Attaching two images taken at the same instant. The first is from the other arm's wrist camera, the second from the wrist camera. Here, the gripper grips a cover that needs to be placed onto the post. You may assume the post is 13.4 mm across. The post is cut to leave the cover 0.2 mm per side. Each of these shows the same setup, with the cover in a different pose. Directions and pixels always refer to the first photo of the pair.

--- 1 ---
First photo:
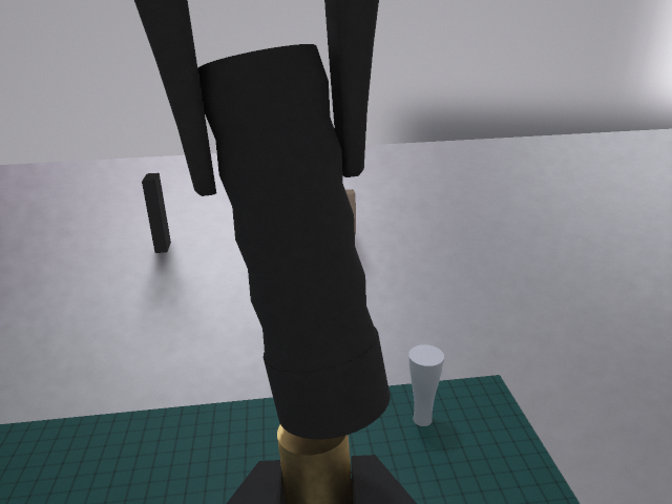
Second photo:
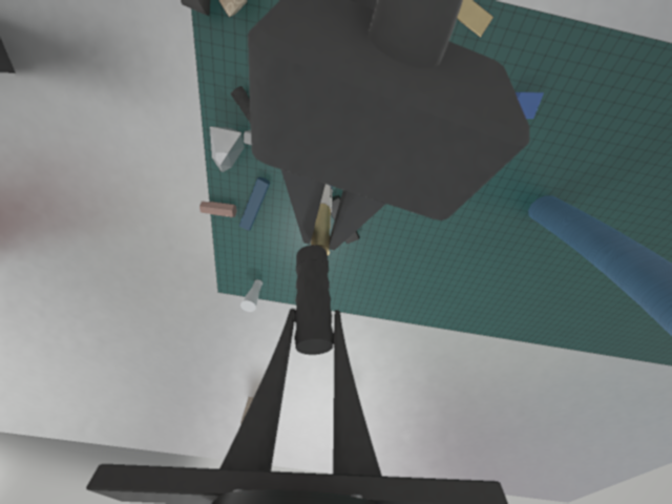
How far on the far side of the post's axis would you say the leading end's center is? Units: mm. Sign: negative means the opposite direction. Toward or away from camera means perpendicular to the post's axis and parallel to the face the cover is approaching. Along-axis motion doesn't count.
0.6
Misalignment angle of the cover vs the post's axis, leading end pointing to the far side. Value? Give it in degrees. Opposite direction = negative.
-6
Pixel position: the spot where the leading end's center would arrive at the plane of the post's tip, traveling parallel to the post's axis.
(336, 425)

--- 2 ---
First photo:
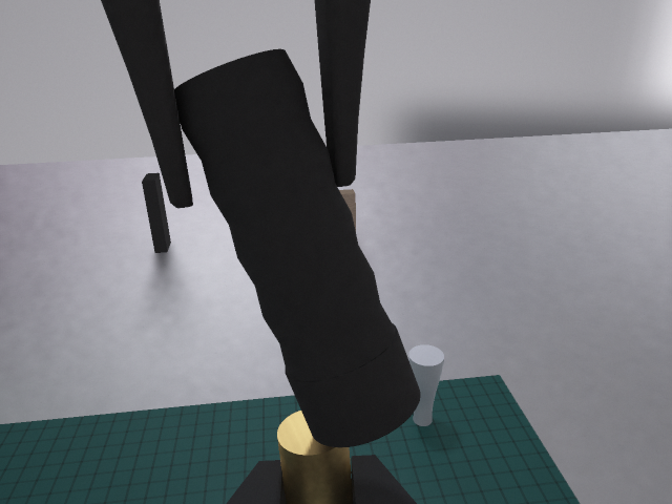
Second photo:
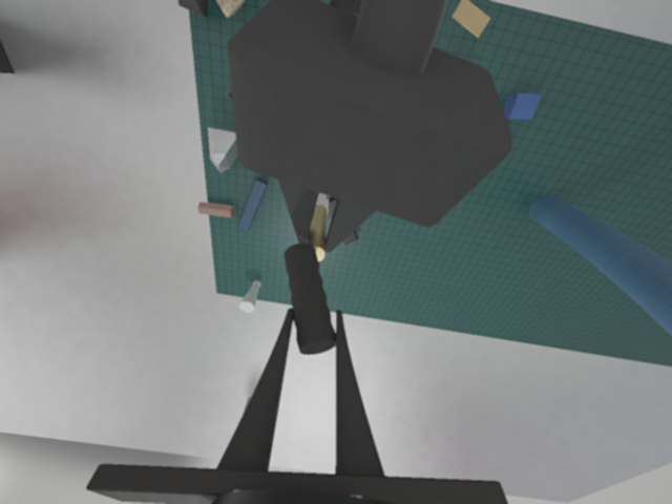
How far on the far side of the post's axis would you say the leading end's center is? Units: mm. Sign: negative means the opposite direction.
-2.2
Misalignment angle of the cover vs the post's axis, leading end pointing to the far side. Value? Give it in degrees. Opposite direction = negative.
-8
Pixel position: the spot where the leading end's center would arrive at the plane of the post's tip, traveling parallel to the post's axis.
(366, 433)

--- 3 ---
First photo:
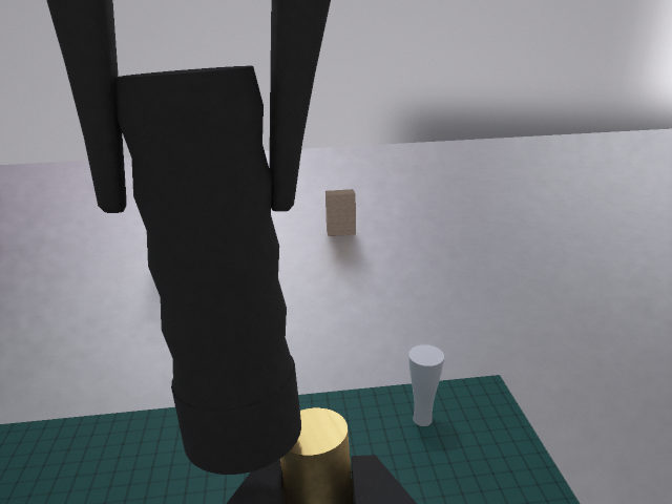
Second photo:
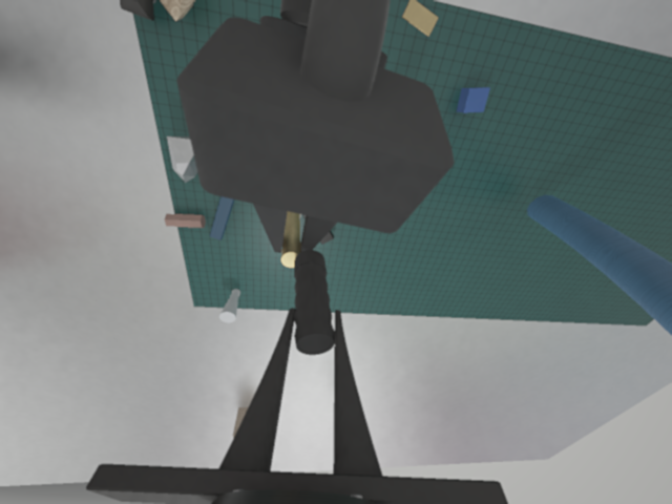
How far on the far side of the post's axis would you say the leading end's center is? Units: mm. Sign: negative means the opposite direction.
-0.9
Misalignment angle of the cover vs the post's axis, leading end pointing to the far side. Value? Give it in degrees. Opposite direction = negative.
0
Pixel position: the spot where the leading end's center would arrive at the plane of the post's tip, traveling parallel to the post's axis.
(245, 445)

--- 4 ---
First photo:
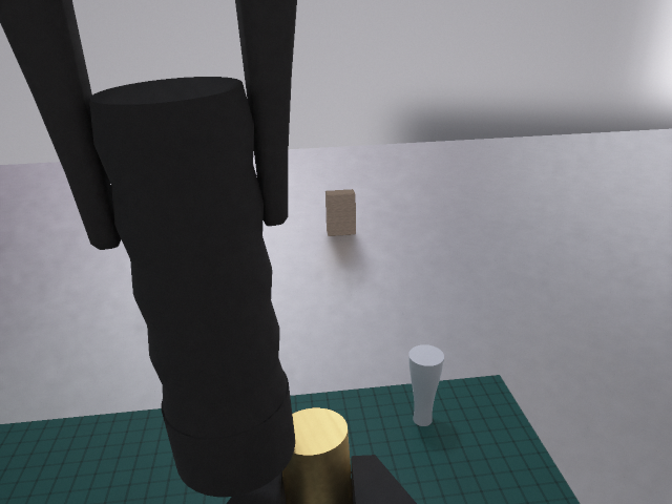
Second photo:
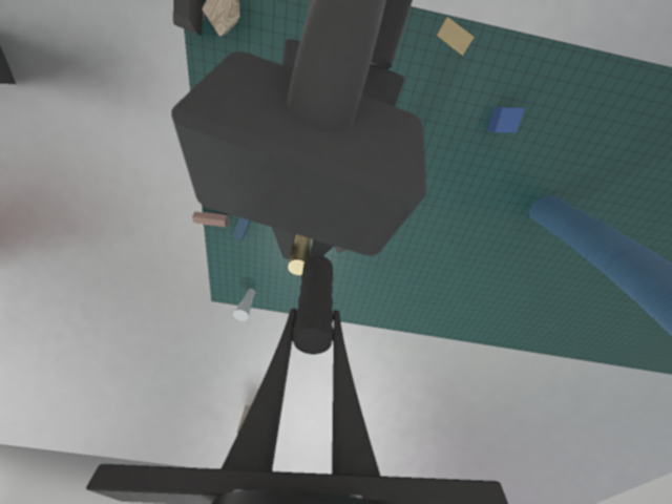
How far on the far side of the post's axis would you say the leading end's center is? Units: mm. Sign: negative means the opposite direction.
-2.8
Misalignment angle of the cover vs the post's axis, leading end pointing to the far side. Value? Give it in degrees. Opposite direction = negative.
6
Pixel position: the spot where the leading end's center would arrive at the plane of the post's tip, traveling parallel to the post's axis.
(237, 454)

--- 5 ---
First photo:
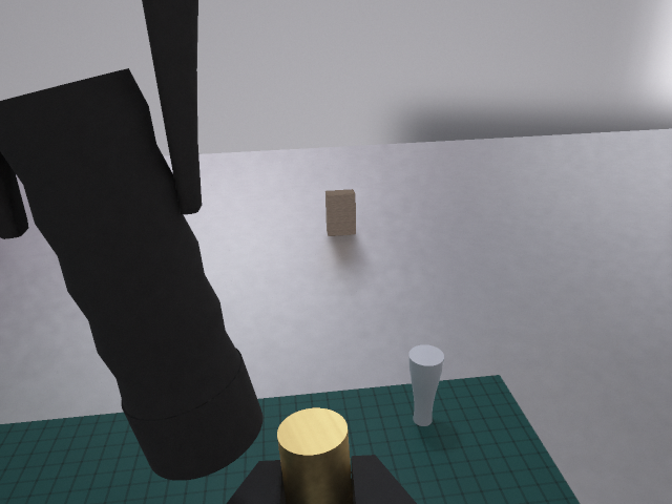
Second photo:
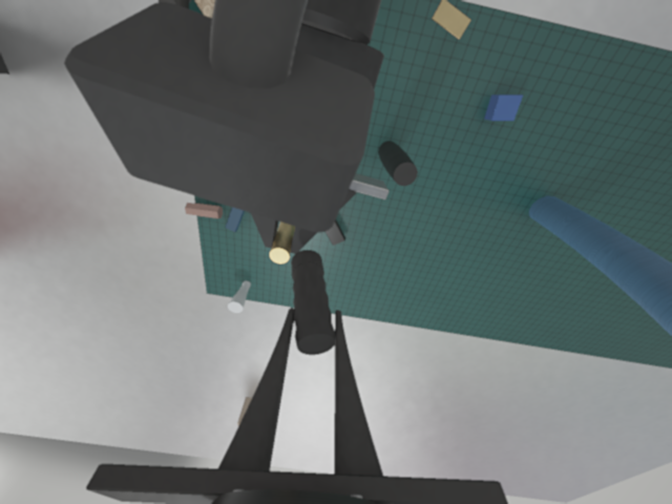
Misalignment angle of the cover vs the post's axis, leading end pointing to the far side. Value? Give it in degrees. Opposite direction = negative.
0
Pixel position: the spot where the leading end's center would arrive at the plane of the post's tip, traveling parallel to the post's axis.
(209, 449)
